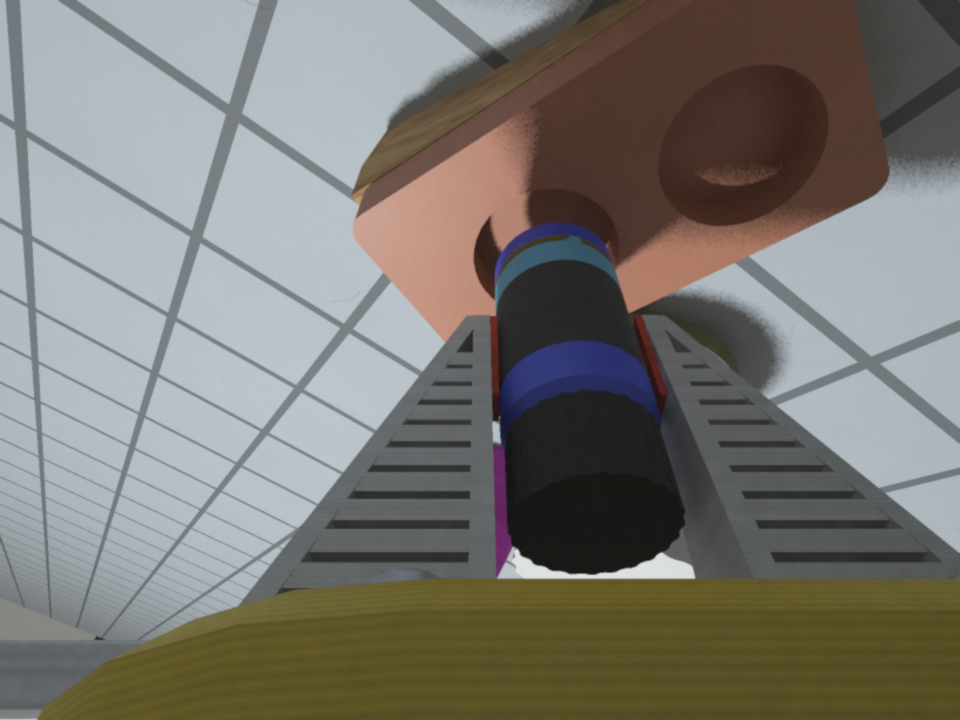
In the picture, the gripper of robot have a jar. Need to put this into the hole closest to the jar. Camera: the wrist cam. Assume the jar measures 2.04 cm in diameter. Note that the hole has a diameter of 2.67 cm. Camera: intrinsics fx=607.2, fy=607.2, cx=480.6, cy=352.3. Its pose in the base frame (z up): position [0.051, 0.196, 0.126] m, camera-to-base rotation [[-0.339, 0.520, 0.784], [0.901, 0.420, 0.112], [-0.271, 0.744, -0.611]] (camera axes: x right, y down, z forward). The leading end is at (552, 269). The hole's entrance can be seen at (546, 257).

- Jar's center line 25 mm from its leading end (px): (567, 361)
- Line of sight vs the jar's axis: 32.7 degrees
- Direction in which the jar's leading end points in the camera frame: [0.00, -0.64, 0.77]
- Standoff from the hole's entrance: 4.1 mm
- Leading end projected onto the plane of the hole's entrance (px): (550, 257)
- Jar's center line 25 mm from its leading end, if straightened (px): (568, 361)

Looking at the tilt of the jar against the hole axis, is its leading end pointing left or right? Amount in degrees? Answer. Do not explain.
0.4 degrees right

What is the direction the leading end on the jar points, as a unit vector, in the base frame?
[0.27, -0.18, -0.95]

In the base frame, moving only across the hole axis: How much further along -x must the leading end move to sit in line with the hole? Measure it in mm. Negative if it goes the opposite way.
-0.3

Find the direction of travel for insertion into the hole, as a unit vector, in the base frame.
[0.27, -0.19, -0.94]

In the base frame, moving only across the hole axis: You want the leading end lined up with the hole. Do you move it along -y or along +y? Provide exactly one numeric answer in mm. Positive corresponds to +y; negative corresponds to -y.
-0.6
